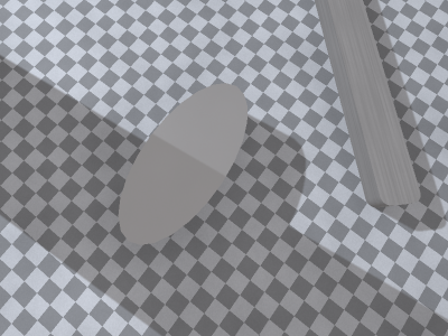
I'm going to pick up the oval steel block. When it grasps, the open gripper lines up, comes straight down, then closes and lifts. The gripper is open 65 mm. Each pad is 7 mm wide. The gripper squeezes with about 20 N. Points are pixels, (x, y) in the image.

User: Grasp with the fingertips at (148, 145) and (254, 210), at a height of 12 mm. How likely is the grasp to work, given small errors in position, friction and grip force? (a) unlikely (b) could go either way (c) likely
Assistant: b
